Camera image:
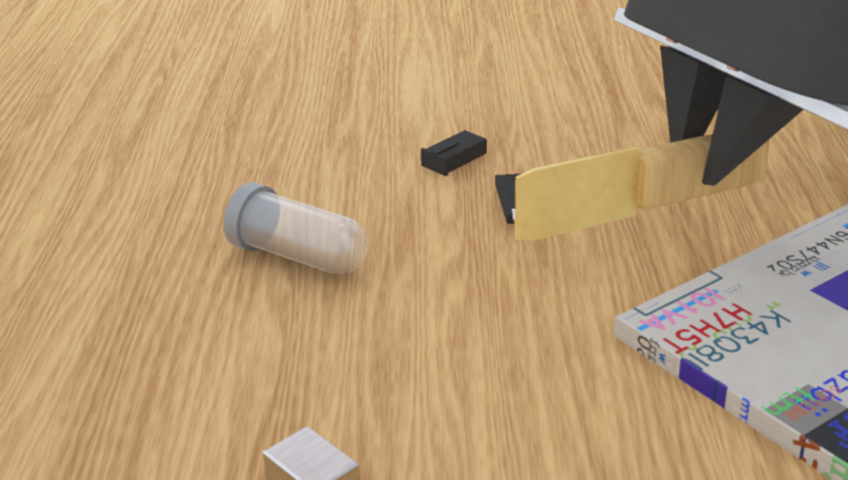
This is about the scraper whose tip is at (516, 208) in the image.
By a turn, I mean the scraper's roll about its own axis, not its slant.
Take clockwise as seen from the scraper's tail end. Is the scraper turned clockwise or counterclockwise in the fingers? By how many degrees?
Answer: Clockwise, 6 degrees
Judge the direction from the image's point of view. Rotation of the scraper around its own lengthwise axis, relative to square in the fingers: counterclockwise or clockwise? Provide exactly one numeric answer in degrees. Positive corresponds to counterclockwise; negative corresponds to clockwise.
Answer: 6
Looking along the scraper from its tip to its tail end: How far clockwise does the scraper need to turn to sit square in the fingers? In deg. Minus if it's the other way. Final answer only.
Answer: 6
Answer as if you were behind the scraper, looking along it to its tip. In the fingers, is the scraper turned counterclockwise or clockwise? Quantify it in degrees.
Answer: Clockwise, 6 degrees
